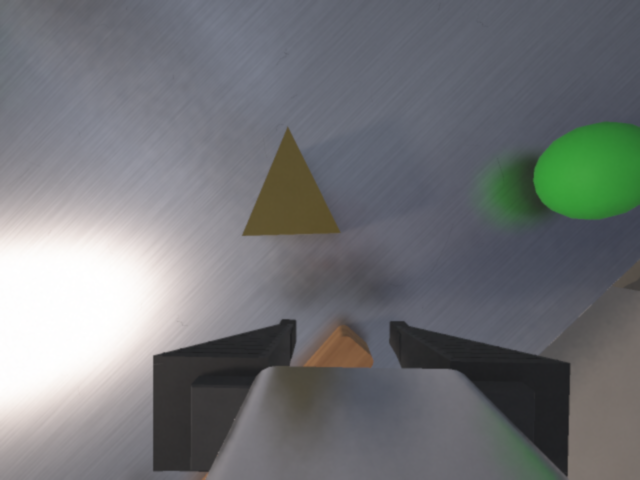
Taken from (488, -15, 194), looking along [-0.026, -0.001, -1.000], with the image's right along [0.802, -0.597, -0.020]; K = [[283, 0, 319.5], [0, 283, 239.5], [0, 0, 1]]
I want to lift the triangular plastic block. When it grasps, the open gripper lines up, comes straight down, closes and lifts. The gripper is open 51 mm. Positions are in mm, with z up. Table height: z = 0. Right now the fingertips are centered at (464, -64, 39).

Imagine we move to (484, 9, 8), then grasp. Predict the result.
It's held firmly, and lifts cleanly.
